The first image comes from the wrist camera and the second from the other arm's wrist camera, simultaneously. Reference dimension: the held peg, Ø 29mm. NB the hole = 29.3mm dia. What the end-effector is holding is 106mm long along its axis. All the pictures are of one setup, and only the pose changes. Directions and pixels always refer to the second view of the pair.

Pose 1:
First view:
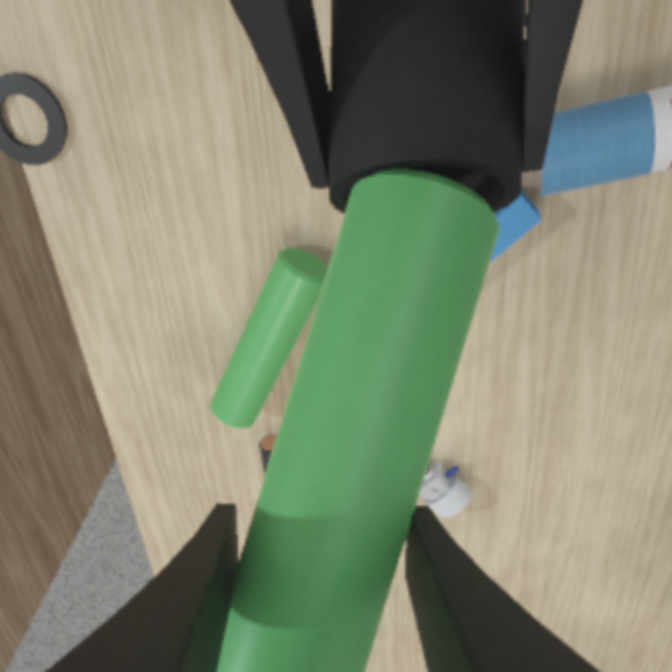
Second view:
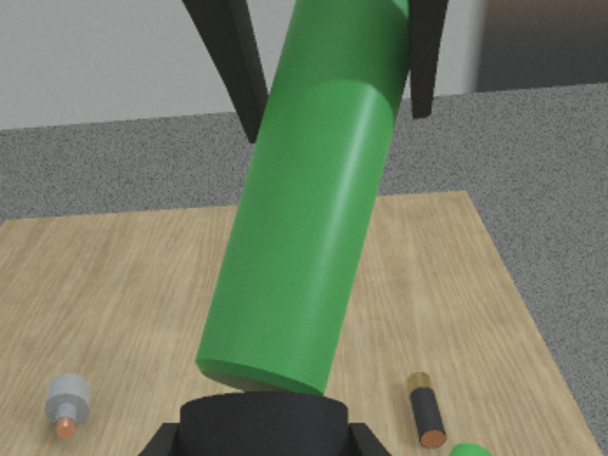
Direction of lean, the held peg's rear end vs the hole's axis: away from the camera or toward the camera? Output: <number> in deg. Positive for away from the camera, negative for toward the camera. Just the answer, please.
-7
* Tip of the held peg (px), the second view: [256, 388]
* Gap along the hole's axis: 4 mm

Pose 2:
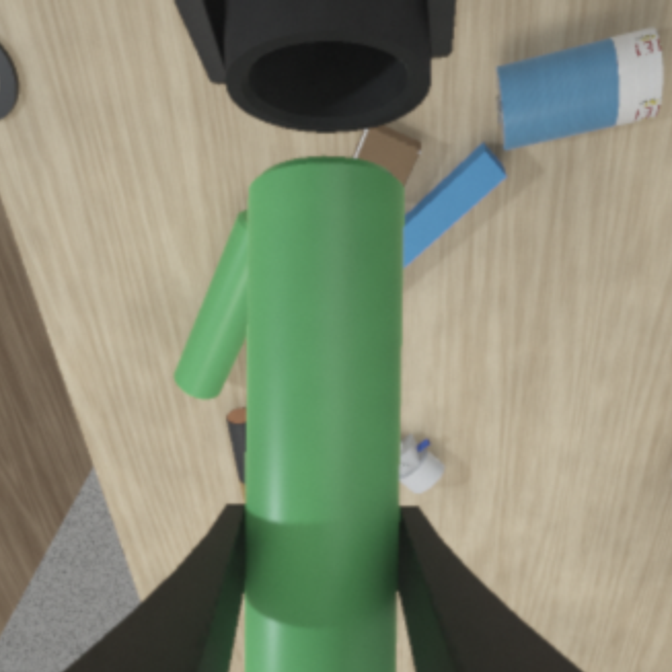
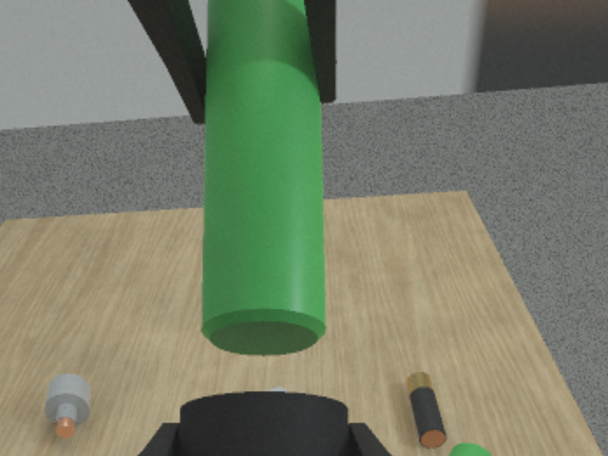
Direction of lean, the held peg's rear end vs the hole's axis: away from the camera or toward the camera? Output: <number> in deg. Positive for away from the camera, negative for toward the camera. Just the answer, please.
0
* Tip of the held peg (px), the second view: [263, 339]
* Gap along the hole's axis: 17 mm

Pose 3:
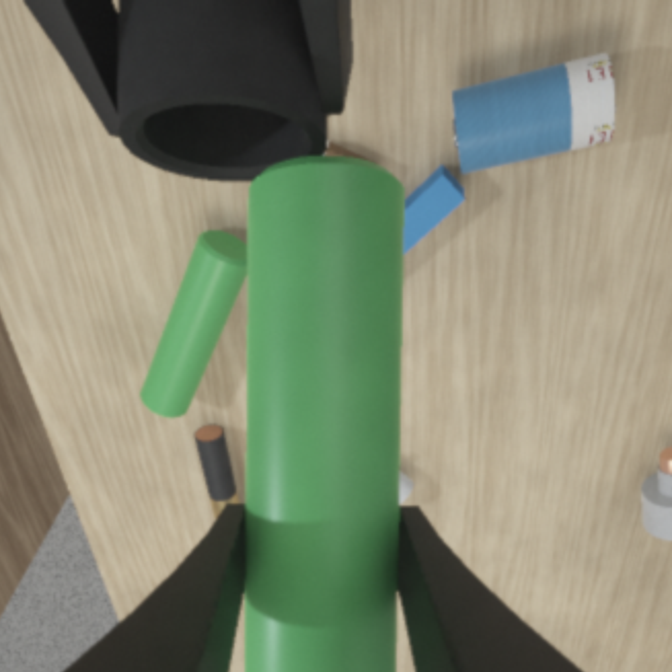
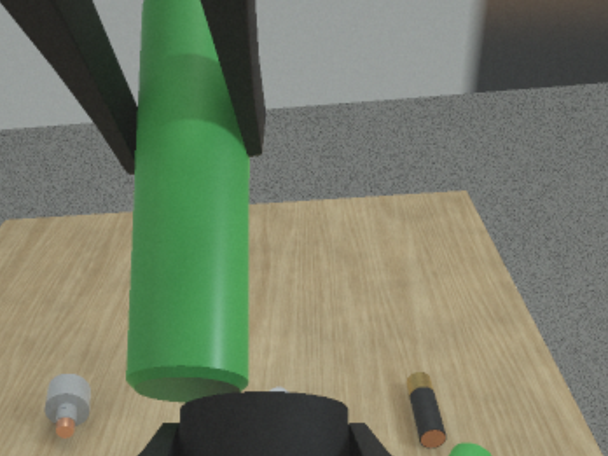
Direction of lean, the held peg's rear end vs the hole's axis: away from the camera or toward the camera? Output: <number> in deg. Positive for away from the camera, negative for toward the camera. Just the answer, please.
0
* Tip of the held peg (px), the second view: [187, 390]
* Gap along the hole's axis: 6 mm

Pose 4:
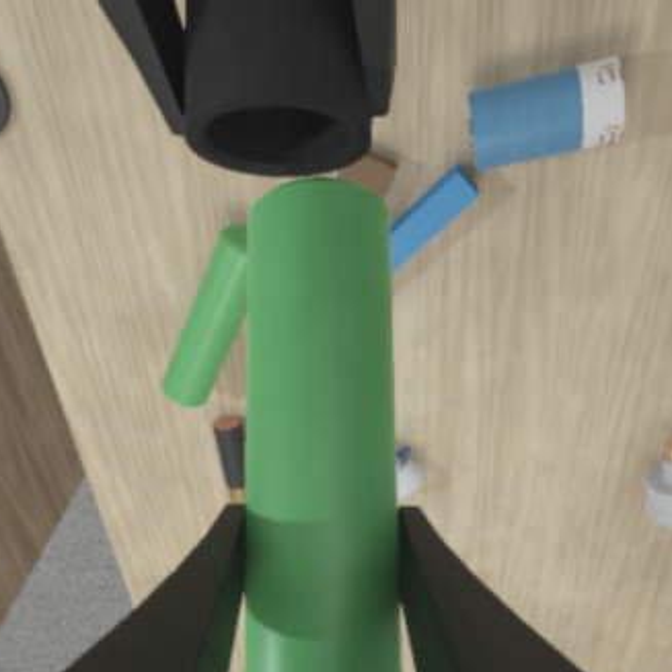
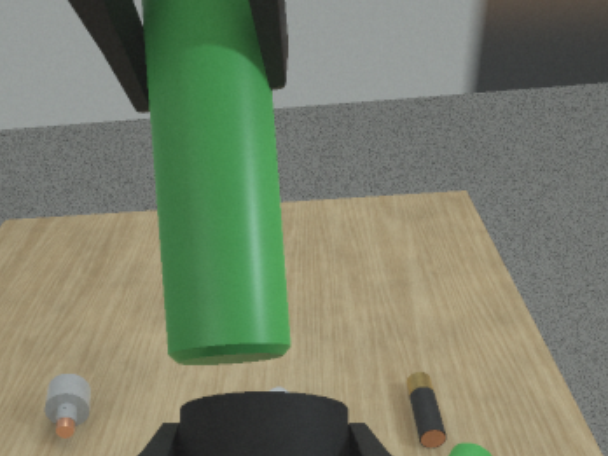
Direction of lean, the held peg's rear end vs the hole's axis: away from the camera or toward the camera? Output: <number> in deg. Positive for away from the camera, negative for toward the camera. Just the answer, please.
-12
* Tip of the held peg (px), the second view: [230, 359]
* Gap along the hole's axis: 13 mm

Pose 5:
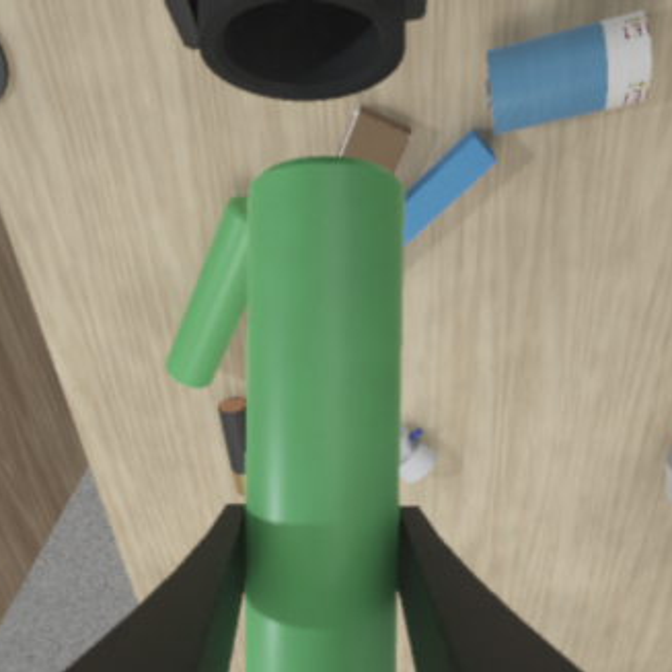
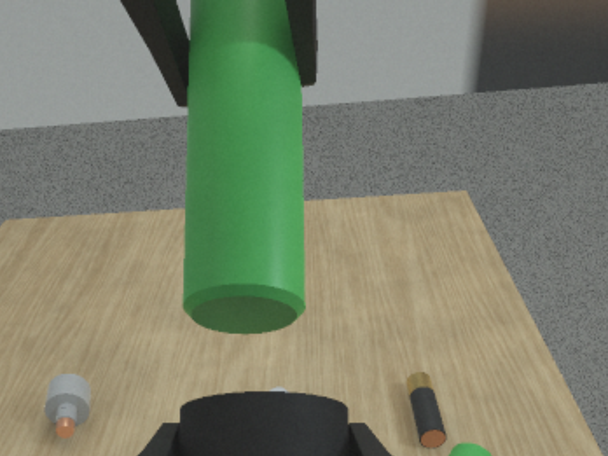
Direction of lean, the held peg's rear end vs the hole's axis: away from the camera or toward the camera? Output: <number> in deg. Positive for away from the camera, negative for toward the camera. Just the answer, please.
0
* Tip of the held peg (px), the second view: [244, 316]
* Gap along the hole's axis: 23 mm
